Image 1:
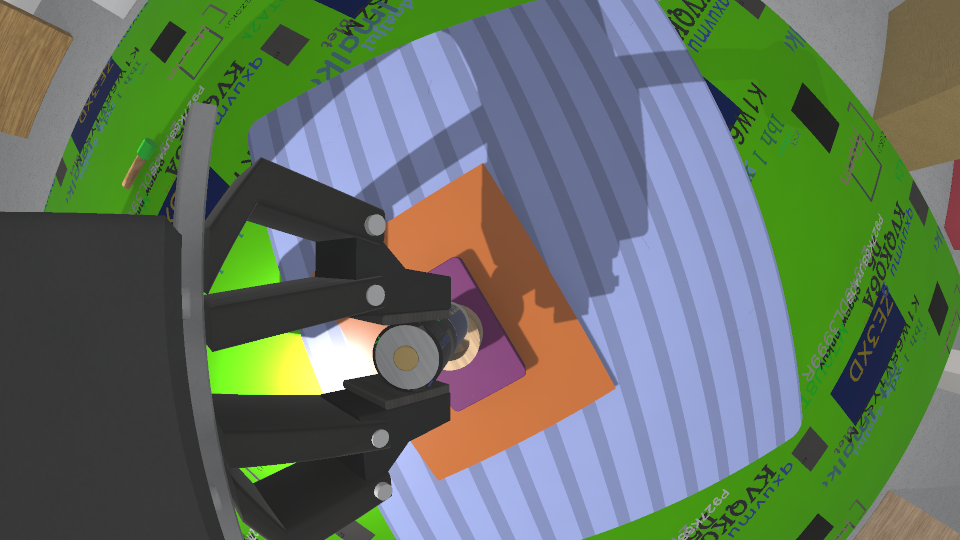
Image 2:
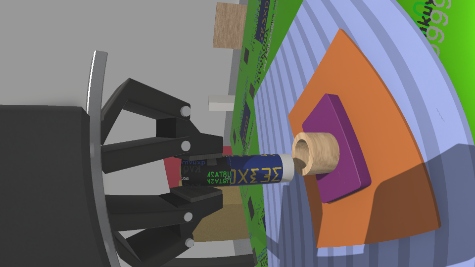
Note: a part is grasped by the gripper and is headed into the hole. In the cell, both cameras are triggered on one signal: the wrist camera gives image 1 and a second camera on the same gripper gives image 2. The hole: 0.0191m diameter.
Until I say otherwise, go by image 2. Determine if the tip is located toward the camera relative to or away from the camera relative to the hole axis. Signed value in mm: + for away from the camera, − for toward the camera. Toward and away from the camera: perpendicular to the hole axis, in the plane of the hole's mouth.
2
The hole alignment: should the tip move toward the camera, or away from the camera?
Toward
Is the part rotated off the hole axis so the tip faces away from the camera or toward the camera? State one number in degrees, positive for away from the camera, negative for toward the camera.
-0.1
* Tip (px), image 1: [447, 323]
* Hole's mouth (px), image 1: [448, 339]
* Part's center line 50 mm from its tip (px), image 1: [420, 346]
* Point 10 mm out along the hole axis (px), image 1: [444, 344]
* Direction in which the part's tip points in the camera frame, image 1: [0.08, 0.00, 1.00]
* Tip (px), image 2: [288, 167]
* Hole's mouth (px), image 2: [301, 153]
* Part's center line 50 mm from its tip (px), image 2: [208, 171]
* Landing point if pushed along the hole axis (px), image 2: [300, 166]
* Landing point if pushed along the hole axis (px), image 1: [450, 320]
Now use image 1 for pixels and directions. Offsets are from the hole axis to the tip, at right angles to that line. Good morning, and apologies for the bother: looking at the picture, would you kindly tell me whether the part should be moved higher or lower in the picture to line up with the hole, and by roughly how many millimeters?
Lower, by 9 mm
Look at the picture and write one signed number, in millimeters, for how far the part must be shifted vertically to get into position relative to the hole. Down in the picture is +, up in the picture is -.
+9 mm
